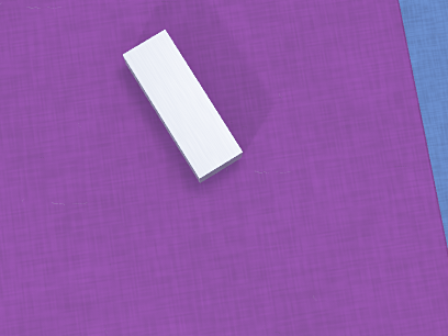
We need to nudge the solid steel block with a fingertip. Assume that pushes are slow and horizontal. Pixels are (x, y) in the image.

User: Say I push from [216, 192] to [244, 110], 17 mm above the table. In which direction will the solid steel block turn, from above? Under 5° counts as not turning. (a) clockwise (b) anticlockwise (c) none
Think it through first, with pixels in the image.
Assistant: In the image, it goes mostly up.
The center of mass is at [182, 106].
The push's line passes right of the center of mass.
Pushing up, right of the center of mass, turns it counterclockwise.
Answer: b
